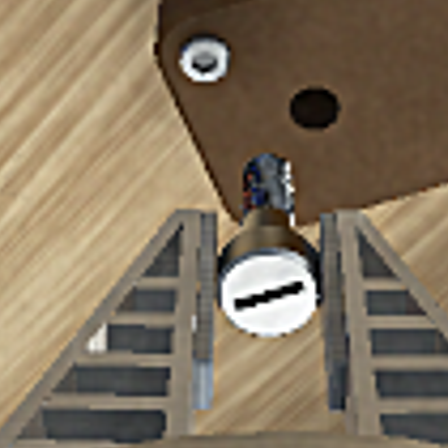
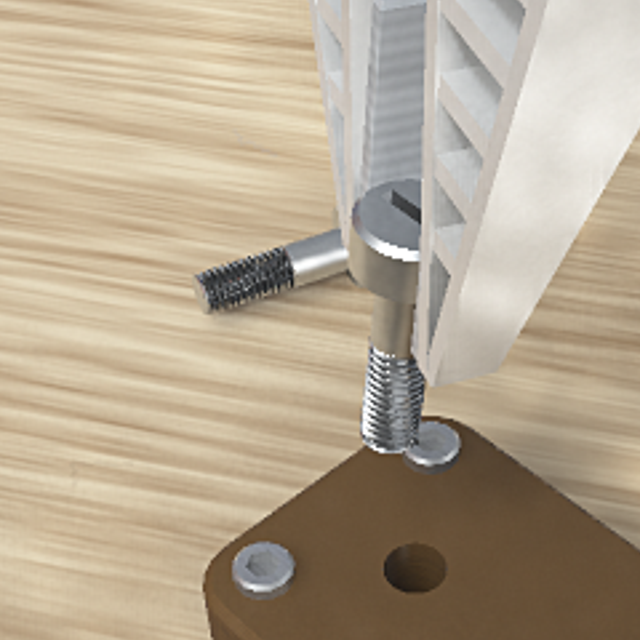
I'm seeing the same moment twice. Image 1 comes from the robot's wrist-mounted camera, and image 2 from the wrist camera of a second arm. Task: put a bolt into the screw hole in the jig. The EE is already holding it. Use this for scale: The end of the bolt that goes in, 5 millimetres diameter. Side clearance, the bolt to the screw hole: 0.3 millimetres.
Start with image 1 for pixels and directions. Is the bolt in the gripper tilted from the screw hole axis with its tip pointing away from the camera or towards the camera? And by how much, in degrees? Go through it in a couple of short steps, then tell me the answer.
Tip at [266, 173]
20 mm back along its center line: [268, 281]
If it were straight, that would be at [268, 301]
The difference has a component of 19.4 px towards the camera
At about 8.42 px/mm, that's 19.4 / 8.42 = 2.3 mm
Its rear end leans asin(2.3 / 20) = 7° that way, so its tip points away from the camera
=> 7° away

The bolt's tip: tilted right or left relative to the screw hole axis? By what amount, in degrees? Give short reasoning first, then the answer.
Tip at [266, 173]
20 mm back along its center line: [268, 281]
If it were straight, that would be at [268, 301]
The difference has a component of 1.3 px right
At about 11.1 px/mm, that's 1.3 / 11.1 = 0.1 mm
Its rear end leans asin(0.1 / 20) = 0° that way
=> 0°
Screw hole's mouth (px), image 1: [314, 109]
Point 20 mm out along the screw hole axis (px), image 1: [321, 221]
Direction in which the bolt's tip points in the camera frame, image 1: [0.00, -0.34, 0.94]
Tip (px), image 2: [388, 434]
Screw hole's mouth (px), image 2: [415, 568]
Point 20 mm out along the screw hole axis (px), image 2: [414, 409]
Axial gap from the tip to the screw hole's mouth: 12.0 mm
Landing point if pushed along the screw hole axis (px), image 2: [390, 526]
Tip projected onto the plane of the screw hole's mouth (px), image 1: [266, 109]

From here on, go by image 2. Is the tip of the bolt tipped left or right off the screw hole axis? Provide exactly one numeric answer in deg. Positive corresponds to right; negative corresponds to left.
-6

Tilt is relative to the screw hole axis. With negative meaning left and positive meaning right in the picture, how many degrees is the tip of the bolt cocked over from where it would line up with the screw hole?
-6°

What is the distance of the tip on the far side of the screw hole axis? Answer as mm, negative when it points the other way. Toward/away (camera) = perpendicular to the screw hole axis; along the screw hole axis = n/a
4.8

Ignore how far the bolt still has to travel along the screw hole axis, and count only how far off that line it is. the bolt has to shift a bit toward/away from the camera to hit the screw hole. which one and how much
toward, 4.8 mm
